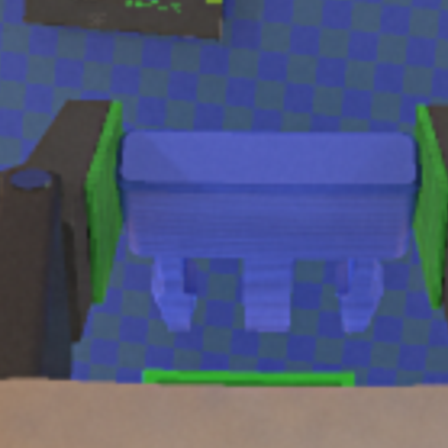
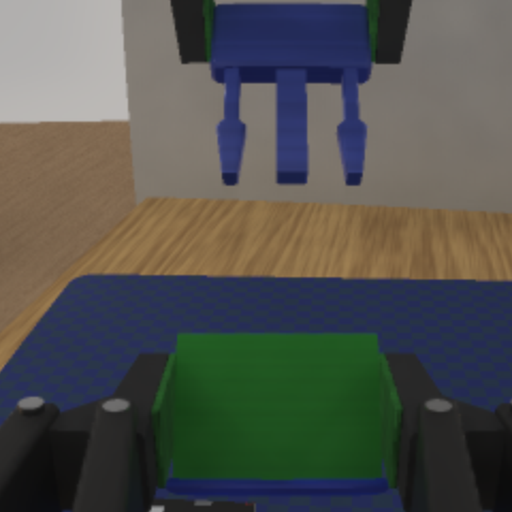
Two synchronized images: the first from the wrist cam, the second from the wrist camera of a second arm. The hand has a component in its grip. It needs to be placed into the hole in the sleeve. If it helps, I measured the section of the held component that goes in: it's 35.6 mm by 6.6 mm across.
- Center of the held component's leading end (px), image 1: (267, 314)
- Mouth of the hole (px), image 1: (248, 399)
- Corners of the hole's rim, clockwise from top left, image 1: (154, 378), (343, 381), (344, 418), (152, 415)
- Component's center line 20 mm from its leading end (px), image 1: (267, 259)
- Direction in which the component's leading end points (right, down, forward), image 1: [-0.03, 0.66, 0.75]
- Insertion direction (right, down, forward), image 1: [-0.03, 0.66, 0.75]
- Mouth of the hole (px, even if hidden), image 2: (277, 340)
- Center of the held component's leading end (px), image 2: (292, 178)
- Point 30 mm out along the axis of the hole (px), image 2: (277, 209)
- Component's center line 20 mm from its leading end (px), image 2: (291, 104)
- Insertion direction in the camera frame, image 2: [0.00, 0.95, -0.32]
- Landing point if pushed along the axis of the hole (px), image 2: (293, 341)
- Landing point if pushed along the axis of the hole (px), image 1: (266, 394)
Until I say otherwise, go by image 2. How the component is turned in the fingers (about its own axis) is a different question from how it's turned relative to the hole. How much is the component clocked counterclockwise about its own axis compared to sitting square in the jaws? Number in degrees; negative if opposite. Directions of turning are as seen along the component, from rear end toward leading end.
0.0
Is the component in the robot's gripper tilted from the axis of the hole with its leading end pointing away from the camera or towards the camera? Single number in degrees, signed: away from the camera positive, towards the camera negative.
0.0
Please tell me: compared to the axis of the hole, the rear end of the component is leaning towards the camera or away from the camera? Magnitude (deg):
0.0 degrees
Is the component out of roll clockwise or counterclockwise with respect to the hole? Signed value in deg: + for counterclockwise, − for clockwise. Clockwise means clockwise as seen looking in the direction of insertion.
0.0
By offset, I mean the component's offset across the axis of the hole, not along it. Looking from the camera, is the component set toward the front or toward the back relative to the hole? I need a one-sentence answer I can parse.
It is set toward the back.
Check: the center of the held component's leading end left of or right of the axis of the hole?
Right
